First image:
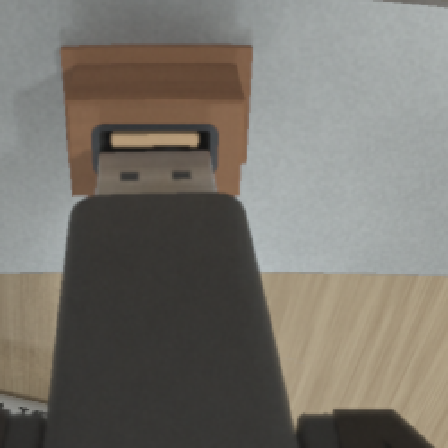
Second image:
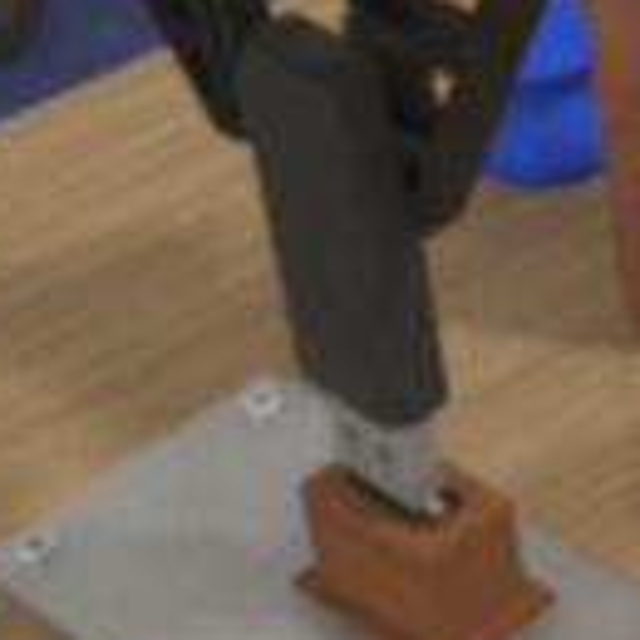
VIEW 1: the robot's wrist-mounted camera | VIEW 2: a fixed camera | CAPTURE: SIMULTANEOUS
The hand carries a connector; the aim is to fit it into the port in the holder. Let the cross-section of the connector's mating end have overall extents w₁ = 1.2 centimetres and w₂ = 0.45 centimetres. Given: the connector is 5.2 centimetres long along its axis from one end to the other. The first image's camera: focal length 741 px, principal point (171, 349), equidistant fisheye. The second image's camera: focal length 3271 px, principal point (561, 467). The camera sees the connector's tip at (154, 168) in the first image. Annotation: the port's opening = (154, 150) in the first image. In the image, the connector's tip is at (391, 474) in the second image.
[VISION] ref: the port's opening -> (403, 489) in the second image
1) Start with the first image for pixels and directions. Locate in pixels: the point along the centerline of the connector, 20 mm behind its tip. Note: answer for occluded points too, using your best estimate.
(160, 277)
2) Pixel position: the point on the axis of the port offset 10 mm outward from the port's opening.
(152, 192)
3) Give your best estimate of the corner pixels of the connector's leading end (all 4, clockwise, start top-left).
(98, 152), (209, 149), (208, 185), (100, 187)
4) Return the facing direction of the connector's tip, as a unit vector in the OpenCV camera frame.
[-0.04, -0.67, 0.74]
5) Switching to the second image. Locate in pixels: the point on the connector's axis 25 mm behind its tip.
(354, 283)
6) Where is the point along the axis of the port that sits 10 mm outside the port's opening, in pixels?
(388, 412)
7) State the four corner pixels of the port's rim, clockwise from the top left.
(345, 477), (381, 453), (461, 501), (425, 526)
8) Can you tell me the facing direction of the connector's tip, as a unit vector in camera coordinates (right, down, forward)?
[0.11, 0.74, 0.66]
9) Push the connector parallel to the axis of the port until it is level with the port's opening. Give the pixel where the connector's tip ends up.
(395, 494)
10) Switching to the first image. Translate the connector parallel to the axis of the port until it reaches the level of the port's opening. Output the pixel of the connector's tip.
(154, 158)
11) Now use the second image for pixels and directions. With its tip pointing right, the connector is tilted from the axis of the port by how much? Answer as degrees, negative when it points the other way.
-0.1
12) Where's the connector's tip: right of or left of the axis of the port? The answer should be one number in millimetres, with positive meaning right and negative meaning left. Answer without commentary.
-1
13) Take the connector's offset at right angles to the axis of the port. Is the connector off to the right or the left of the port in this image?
The left
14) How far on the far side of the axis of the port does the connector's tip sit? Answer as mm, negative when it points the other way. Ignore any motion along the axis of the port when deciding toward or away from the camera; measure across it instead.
-1
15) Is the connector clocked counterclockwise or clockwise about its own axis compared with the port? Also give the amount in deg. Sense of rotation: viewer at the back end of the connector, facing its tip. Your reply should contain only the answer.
0.0°
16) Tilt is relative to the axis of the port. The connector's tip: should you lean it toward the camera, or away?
toward
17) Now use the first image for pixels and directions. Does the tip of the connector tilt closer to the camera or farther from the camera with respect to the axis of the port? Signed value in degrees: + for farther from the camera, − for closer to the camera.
-1.5
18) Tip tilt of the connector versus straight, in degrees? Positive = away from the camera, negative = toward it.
-1.5°
